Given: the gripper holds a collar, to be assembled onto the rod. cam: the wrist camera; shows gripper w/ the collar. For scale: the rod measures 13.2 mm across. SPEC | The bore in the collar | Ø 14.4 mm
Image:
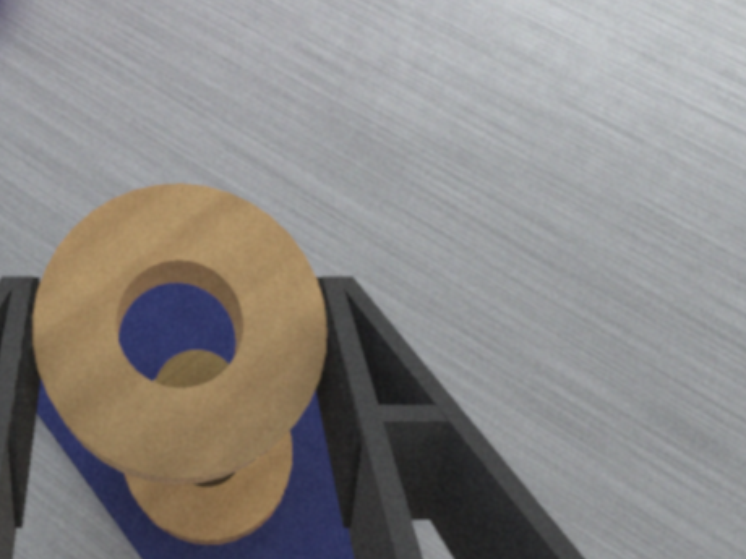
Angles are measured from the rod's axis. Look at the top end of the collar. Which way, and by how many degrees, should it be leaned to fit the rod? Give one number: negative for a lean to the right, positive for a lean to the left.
+5°

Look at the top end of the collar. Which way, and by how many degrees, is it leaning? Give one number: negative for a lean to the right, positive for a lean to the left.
-5°

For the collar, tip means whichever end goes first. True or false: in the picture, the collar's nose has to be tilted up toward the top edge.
False

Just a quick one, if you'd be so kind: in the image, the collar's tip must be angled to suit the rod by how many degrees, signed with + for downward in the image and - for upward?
+4°

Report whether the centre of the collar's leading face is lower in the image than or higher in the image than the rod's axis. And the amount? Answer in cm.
Lower, 0.1 cm

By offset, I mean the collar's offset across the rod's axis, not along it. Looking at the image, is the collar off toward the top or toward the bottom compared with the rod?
It's off toward the bottom of the image.

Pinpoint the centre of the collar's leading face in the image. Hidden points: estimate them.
(176, 340)

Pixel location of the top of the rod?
(196, 393)

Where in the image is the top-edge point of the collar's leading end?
(175, 210)

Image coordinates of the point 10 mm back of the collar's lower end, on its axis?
(179, 323)

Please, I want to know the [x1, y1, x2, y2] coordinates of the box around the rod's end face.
[153, 349, 240, 438]

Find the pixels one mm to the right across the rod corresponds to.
6.6

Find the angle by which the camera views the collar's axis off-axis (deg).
11°

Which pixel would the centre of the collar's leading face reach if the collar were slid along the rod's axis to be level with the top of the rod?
(189, 399)
